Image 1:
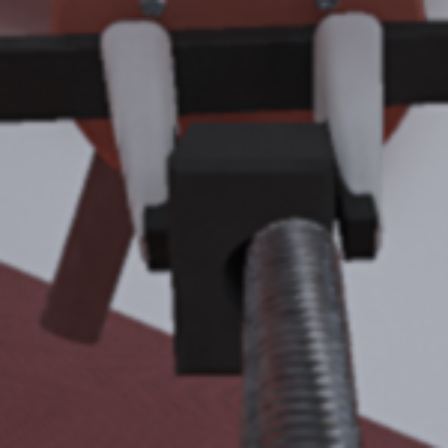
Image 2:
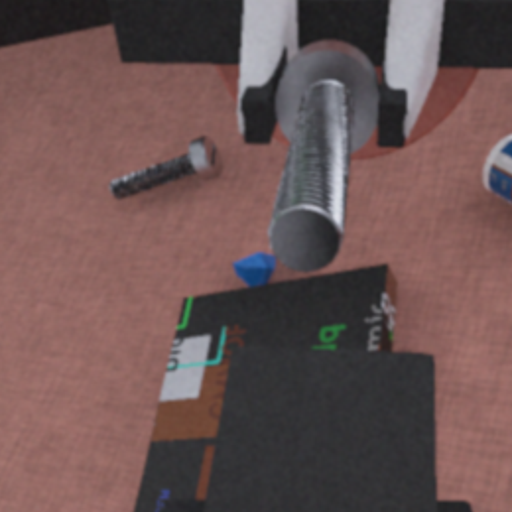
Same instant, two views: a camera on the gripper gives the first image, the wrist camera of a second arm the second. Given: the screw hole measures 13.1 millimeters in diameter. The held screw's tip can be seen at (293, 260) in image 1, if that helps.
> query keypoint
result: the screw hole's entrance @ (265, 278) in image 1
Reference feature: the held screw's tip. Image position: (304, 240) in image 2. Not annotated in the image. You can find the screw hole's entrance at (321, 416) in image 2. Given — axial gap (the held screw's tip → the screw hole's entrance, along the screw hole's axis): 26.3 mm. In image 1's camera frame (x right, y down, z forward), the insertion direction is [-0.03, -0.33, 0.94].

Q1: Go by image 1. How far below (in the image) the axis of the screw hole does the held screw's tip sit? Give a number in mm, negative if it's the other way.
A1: -9.2
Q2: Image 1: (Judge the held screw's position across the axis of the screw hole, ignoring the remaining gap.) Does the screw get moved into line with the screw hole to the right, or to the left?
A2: left
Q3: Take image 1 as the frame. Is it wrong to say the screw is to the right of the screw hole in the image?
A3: No
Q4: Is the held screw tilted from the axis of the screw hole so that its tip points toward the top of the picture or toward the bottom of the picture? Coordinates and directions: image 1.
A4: up
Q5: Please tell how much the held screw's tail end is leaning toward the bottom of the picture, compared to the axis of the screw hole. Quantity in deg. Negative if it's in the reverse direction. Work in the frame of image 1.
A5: 15
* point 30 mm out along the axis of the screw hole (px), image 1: (260, 339)
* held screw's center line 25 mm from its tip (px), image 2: (316, 173)
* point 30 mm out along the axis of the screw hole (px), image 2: (334, 266)
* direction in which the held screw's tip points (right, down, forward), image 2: [-0.08, 0.67, -0.73]
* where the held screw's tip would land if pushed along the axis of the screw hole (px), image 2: (288, 378)
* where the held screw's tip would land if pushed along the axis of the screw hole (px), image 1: (292, 218)
